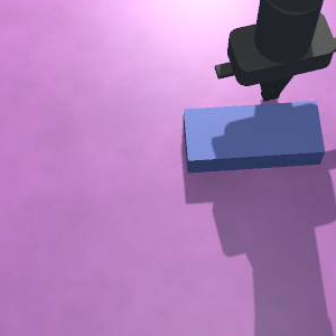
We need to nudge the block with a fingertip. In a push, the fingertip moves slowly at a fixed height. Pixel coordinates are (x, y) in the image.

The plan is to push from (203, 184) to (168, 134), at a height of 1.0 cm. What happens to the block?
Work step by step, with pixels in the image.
In the image, it goes mostly up.
The center of mass is at (252, 137).
The push's line passes left of the center of mass.
Pushing up, left of the center of mass, turns it clockwise.
Answer: It slides, and turns clockwise by about 25° (seen from above).
